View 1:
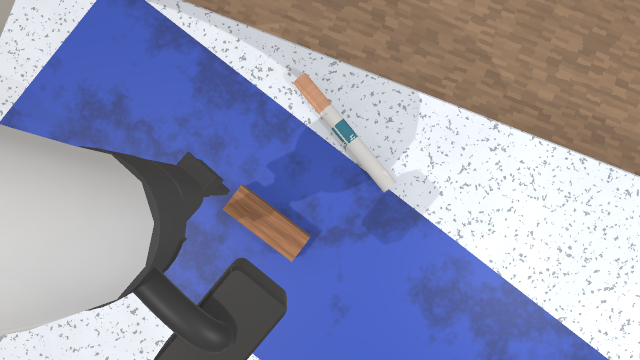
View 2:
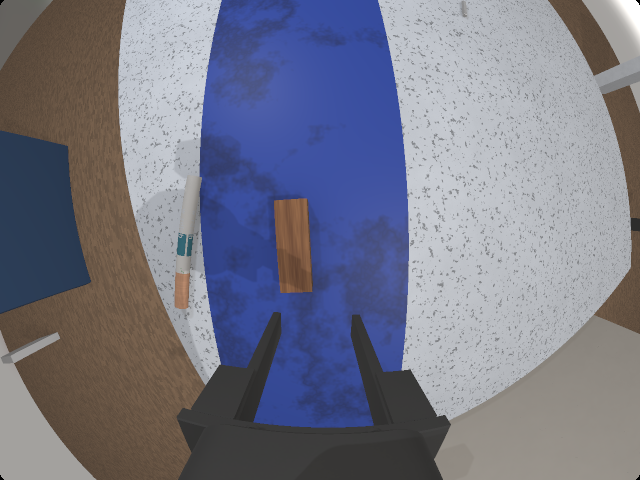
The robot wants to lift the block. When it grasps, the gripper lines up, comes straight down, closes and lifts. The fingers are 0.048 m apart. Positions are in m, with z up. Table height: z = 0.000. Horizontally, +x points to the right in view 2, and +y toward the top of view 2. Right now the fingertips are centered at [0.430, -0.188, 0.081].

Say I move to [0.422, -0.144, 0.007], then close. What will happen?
A finger hits the block on the way in.

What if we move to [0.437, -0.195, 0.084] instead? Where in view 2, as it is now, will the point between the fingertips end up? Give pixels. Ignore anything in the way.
[327, 336]

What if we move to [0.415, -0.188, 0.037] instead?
[299, 303]

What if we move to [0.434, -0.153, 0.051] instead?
[321, 267]

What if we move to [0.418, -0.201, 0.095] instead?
[297, 351]

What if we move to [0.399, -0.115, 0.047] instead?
[276, 217]

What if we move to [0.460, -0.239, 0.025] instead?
[348, 348]

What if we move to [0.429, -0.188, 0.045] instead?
[316, 306]

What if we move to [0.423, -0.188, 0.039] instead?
[308, 304]
